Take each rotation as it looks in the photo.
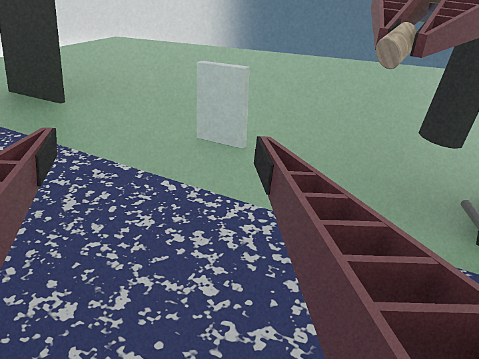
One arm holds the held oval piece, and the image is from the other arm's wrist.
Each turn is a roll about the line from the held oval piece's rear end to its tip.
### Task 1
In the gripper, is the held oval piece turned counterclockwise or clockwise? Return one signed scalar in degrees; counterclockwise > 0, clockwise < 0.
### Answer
27.1
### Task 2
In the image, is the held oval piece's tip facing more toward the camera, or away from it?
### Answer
Toward
